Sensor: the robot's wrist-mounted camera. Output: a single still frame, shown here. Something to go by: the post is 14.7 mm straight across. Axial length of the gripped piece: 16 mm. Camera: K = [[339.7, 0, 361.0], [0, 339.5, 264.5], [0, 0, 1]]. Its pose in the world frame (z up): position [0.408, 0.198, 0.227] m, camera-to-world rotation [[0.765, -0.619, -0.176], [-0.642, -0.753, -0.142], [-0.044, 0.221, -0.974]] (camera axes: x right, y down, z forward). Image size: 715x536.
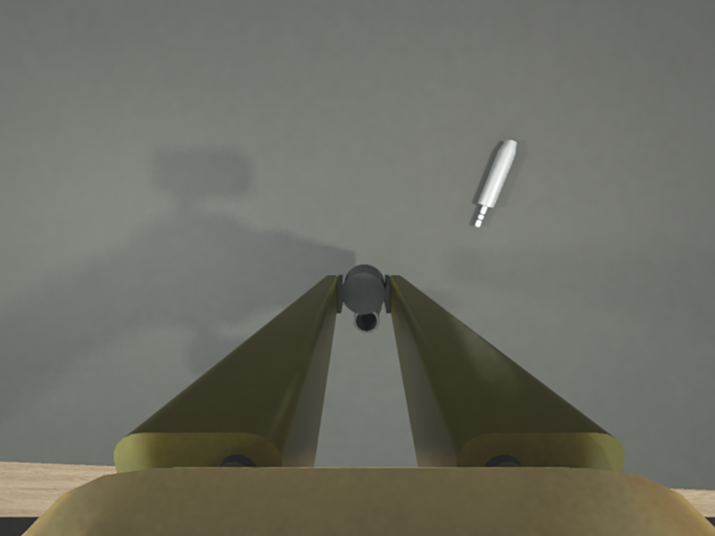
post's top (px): (366, 321)
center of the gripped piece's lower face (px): (364, 283)
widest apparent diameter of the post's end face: 26 px
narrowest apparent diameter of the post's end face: 24 px
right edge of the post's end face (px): (379, 322)
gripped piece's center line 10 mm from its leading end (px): (363, 289)
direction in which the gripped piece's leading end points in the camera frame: [0.04, -0.26, 0.96]
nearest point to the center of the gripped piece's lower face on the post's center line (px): (366, 326)
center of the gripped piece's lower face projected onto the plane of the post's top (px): (364, 279)
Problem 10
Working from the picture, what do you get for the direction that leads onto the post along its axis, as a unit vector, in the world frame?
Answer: [0.00, 0.00, -1.00]
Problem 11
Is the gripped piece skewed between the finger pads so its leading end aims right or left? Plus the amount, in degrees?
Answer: right, 2°
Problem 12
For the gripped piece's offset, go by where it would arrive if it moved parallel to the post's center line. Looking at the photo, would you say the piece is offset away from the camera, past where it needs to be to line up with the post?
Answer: No
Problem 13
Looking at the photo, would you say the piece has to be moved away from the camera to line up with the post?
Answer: Yes
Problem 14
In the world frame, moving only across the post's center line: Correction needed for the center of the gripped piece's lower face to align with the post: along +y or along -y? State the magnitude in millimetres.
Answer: -y, 19 mm
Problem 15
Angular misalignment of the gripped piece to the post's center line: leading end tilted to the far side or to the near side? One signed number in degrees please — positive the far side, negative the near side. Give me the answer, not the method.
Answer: -2
